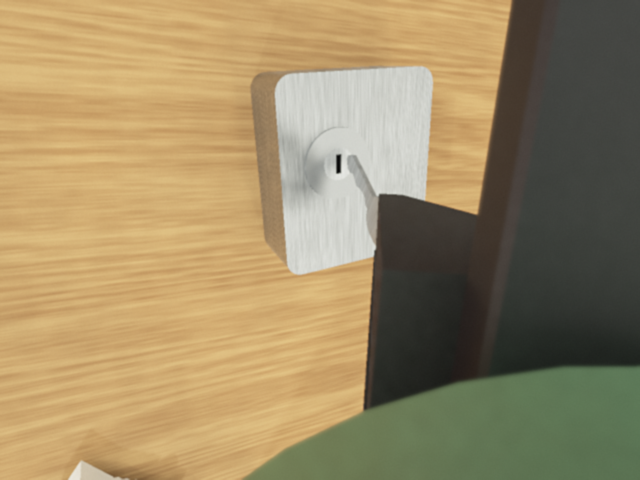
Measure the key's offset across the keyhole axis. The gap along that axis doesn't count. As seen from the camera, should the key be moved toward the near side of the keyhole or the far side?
near
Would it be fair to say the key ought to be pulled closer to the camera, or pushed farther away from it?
pulled
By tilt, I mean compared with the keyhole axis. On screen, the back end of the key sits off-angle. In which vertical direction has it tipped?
Down
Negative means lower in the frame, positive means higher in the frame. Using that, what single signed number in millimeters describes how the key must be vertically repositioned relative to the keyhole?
-4.4 mm
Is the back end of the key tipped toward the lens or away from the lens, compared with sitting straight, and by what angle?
Away from the lens, 12°
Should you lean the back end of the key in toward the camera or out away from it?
toward
